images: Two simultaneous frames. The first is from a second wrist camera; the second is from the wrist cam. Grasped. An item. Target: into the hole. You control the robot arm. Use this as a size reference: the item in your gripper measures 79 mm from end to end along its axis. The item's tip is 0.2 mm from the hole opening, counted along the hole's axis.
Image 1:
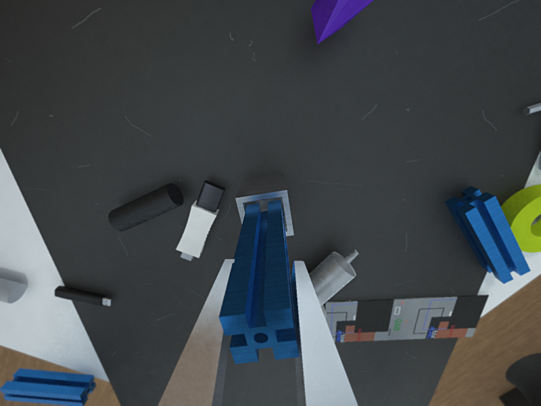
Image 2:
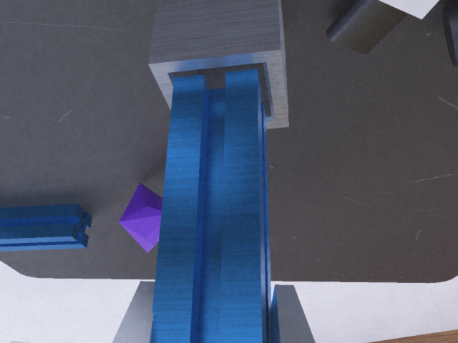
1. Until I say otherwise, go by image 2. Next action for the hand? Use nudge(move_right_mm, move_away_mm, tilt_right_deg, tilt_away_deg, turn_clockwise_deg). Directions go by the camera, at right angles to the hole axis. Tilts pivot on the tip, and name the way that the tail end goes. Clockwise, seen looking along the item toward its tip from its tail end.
nudge(0.6, 0.1, 0, 0, 0)
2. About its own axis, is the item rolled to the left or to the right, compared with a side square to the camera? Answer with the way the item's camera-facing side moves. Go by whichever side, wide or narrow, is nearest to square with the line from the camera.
left
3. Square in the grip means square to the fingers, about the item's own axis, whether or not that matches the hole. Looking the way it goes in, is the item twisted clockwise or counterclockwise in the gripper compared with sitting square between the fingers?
It's twisted counterclockwise in the gripper.
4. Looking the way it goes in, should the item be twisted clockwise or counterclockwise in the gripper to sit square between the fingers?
It should be twisted clockwise in the gripper.
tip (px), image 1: [266, 217]
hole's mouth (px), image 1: [265, 217]
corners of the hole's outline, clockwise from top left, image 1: [244, 203], [280, 198], [285, 230], [251, 235]
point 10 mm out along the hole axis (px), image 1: [265, 225]
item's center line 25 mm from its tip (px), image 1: [265, 239]
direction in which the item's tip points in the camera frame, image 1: [0.01, -0.38, 0.92]
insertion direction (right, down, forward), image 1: [0.00, -0.39, 0.92]
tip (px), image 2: [222, 99]
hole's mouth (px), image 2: [225, 98]
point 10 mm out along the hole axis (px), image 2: [224, 131]
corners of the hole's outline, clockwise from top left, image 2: [172, 74], [262, 65], [271, 119], [194, 126]
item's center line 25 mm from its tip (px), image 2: [220, 187]
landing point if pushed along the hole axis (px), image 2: [222, 98]
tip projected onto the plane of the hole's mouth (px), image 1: [266, 217]
